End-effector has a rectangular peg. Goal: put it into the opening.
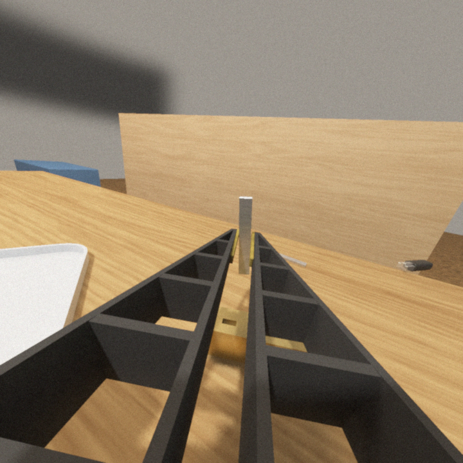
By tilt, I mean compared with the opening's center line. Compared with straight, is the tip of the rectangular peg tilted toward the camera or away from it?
The tip is tilted 4° away from the camera.
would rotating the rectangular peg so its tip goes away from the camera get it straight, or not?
no
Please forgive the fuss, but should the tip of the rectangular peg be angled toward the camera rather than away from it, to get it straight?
Yes
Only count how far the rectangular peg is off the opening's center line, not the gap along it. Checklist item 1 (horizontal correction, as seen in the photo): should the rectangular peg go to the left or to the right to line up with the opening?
Left
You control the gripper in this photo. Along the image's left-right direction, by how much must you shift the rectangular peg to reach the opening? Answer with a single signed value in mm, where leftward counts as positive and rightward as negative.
+4.4 mm
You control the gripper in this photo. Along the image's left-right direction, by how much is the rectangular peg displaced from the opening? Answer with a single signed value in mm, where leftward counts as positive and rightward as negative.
-4.4 mm
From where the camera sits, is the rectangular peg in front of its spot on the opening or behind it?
behind
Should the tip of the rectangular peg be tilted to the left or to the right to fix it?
The tip should be tilted to the left.
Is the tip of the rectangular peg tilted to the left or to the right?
The tip is tilted to the right.
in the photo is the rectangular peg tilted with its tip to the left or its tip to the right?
right
